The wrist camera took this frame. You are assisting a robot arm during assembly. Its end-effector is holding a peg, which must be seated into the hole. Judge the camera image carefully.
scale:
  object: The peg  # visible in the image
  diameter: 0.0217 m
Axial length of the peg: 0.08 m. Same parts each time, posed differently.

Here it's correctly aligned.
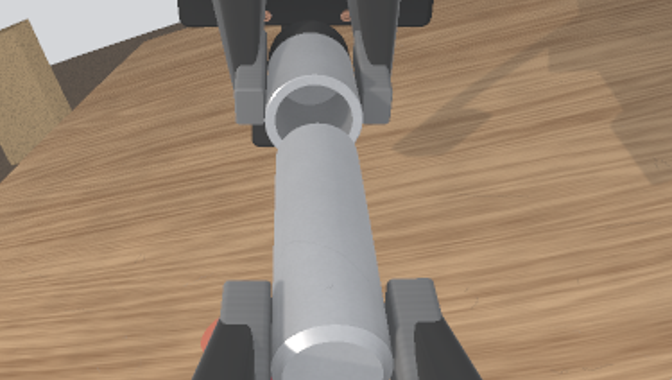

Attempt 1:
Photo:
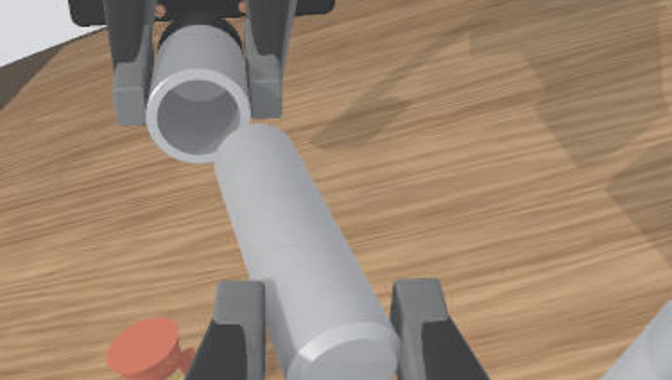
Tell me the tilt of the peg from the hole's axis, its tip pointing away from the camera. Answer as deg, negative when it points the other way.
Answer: -0.5
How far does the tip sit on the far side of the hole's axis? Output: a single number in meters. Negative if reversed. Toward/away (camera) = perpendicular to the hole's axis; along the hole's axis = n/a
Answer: 0.007
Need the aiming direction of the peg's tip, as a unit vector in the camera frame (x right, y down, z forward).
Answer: [-0.24, -0.49, 0.84]

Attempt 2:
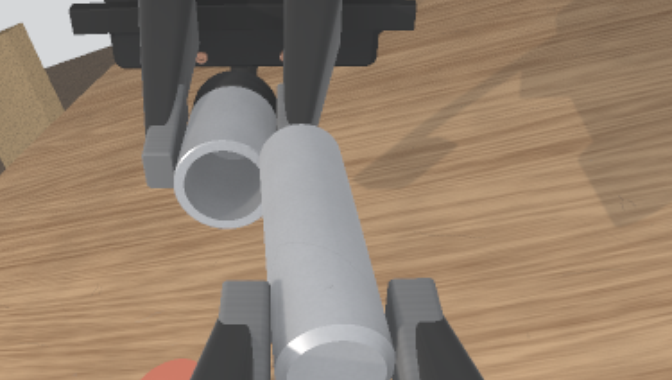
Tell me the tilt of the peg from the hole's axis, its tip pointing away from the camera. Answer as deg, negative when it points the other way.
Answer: 0.4
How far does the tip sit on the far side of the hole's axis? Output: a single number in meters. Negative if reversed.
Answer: -0.013
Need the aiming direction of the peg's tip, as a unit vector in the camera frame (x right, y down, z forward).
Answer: [-0.06, -0.49, 0.87]

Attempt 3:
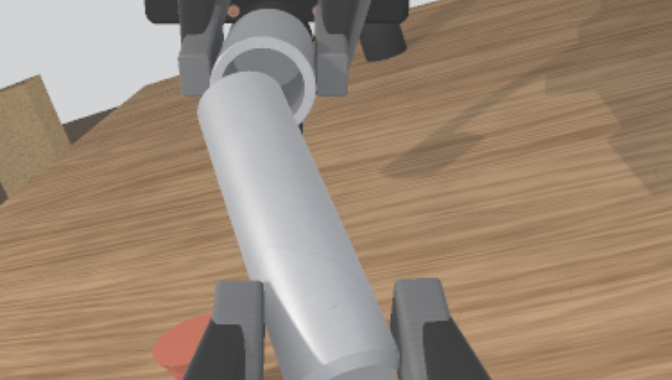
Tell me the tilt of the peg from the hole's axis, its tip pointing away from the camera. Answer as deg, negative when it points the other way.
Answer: -19.6
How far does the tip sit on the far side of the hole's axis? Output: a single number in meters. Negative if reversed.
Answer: -0.001
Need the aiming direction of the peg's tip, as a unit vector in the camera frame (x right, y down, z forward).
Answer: [-0.29, -0.71, 0.64]

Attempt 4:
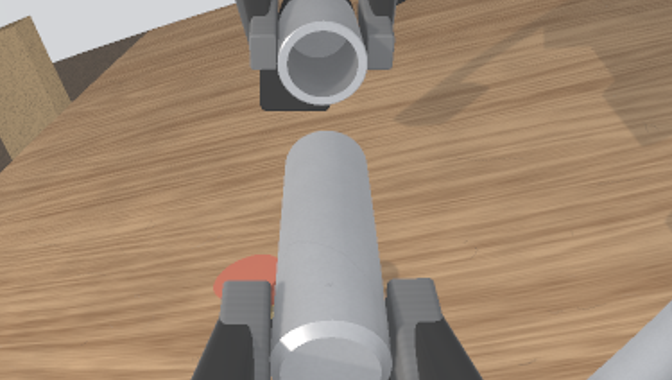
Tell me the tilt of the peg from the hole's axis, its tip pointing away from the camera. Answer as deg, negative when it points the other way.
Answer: 2.4
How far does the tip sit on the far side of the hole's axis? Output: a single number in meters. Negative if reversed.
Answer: 0.010
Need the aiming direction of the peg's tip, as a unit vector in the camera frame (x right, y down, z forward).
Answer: [0.04, -0.46, 0.89]

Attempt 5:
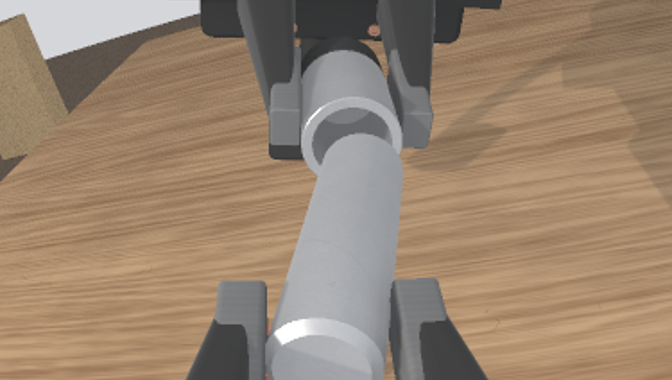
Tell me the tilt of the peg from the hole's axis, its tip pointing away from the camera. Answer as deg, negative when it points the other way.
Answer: 4.7
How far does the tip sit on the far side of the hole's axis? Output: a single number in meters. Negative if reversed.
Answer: 0.001
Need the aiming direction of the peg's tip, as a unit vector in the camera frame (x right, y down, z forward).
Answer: [0.18, -0.45, 0.87]

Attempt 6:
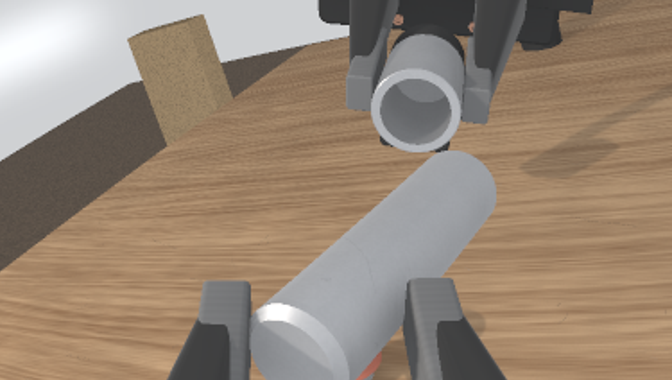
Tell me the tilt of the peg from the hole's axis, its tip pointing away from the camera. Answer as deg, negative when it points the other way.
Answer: 0.8
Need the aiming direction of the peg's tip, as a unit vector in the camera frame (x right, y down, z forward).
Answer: [0.56, -0.37, 0.74]

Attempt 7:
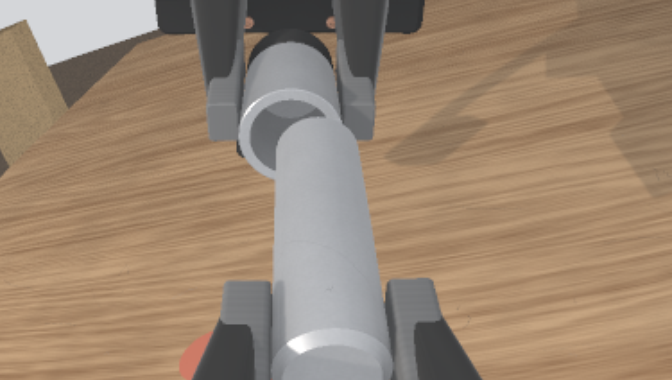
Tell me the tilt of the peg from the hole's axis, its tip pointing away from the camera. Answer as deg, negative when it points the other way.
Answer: -1.9
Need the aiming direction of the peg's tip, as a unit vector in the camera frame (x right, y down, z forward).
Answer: [0.00, -0.52, 0.85]
